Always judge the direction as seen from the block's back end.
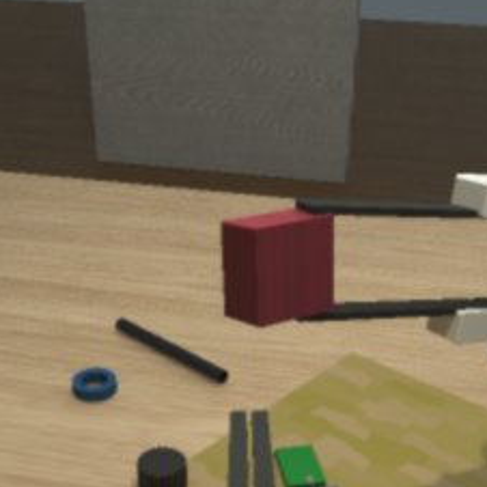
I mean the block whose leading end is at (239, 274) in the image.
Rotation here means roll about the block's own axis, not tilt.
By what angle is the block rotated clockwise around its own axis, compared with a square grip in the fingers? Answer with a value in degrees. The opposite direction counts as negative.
+5
